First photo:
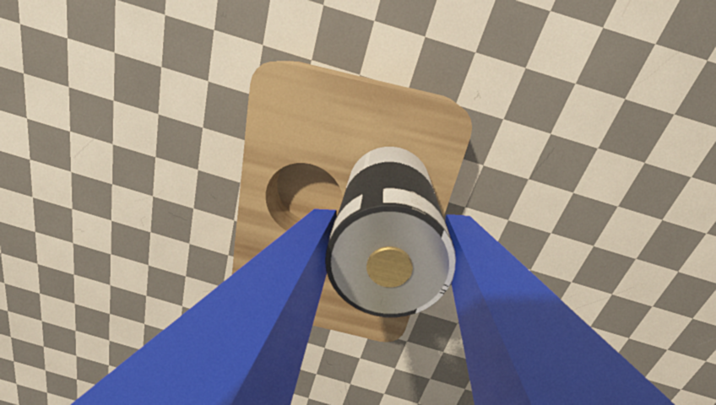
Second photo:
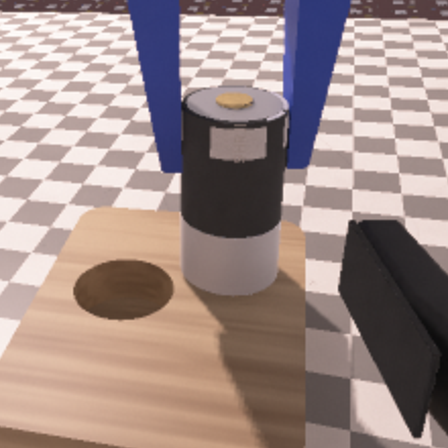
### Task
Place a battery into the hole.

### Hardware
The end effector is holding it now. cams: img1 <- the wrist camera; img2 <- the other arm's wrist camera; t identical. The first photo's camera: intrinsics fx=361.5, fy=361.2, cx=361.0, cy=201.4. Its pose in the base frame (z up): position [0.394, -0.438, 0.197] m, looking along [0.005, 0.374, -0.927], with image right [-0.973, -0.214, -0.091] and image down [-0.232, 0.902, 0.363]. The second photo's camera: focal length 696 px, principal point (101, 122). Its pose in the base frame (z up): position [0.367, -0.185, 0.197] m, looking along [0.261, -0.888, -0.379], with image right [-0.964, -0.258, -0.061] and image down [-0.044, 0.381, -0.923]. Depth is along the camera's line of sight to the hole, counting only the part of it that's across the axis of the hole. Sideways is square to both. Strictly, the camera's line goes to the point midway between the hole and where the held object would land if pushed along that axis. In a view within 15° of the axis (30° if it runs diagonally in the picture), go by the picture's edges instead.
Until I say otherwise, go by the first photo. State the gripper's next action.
Shift the battery 31 mm to the left and 21 mm away from the viewer. Then slide it straight in.
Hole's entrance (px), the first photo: (304, 201)
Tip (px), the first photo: (389, 186)
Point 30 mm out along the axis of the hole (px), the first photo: (283, 232)
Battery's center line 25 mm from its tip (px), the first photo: (389, 210)
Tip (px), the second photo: (228, 267)
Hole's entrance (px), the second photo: (123, 287)
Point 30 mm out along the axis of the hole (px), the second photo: (118, 210)
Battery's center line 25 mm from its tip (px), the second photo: (230, 203)
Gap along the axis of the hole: 1 mm
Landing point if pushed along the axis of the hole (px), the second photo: (228, 270)
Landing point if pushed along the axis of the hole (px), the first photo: (389, 185)

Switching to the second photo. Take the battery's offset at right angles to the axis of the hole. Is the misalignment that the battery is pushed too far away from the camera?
Yes

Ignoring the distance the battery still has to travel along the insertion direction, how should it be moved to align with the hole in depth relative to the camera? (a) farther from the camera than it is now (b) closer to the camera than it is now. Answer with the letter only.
b
